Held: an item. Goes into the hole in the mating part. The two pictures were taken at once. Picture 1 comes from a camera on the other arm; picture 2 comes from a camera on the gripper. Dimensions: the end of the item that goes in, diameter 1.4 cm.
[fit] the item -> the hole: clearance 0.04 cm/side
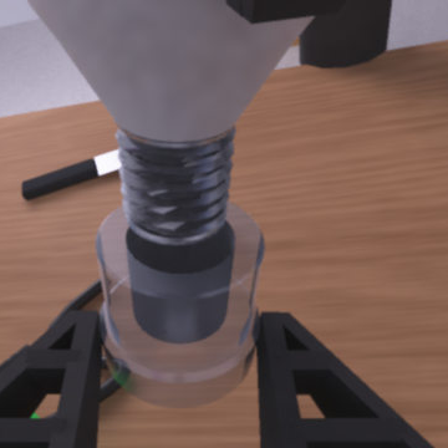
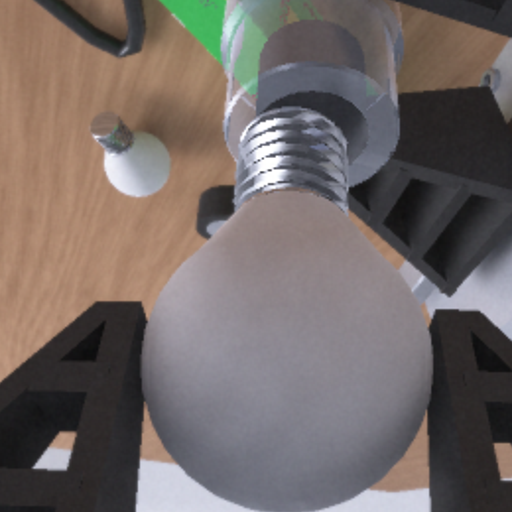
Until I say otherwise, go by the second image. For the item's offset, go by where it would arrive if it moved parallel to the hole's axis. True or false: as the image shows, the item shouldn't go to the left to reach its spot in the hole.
True
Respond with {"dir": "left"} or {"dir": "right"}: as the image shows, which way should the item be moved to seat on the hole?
{"dir": "right"}
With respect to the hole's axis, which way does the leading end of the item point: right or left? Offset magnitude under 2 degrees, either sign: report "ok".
ok
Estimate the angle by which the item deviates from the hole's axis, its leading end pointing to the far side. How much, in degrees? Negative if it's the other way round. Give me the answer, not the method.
0
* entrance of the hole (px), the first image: x=180, y=236
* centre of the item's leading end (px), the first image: x=175, y=215
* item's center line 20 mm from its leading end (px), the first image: x=175, y=51
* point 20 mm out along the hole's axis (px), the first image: x=182, y=79
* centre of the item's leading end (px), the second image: x=292, y=146
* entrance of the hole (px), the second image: x=311, y=136
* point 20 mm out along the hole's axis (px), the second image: x=310, y=261
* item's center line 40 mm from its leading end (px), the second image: x=285, y=442
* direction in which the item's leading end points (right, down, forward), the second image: [0.02, -0.83, 0.55]
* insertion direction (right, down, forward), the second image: [0.02, -0.83, 0.55]
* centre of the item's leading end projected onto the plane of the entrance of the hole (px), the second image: x=292, y=136
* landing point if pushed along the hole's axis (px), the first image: x=175, y=225
